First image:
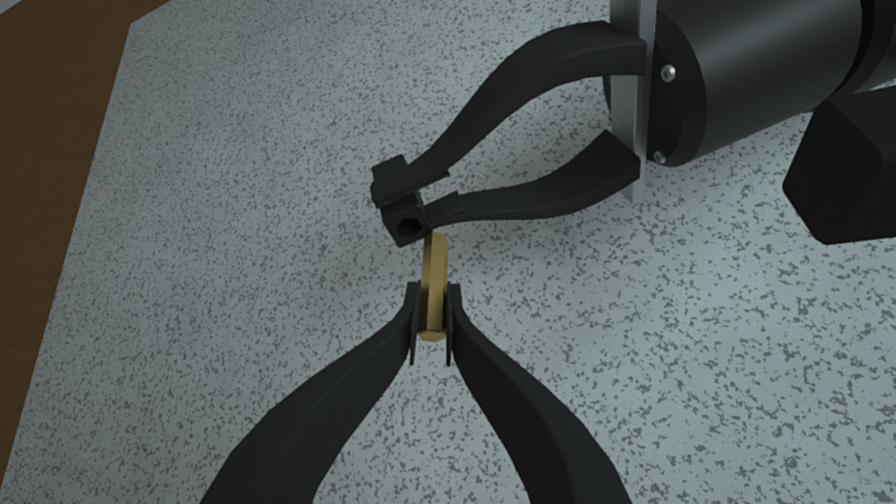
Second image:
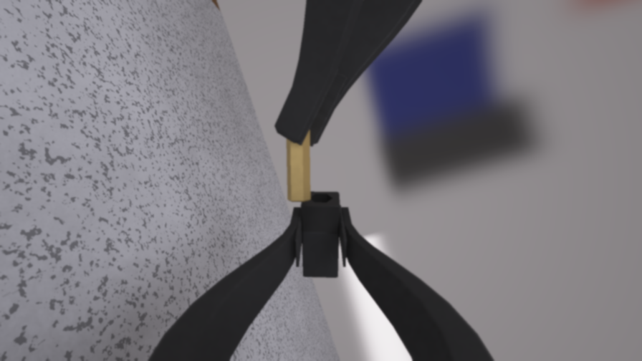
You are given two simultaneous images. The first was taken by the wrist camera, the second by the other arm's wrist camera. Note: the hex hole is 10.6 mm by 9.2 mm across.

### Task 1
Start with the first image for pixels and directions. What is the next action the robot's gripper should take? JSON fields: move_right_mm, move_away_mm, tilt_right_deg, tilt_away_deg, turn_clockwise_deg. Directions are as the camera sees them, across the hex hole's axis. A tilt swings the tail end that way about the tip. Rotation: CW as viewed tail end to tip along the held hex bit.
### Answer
{"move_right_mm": -8.9, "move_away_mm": -7.8, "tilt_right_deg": 16, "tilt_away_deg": -4, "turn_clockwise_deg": -2}
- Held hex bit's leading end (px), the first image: (436, 238)
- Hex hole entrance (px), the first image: (409, 228)
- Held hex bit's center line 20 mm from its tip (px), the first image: (434, 280)
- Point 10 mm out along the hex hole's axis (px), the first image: (414, 245)
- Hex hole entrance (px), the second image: (320, 198)
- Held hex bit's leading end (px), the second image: (299, 200)
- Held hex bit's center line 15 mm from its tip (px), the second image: (298, 164)
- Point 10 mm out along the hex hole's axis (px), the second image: (320, 177)
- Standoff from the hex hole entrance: 2 mm
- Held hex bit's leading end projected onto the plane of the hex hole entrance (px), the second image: (299, 205)
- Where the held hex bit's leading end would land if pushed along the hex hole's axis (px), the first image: (435, 235)
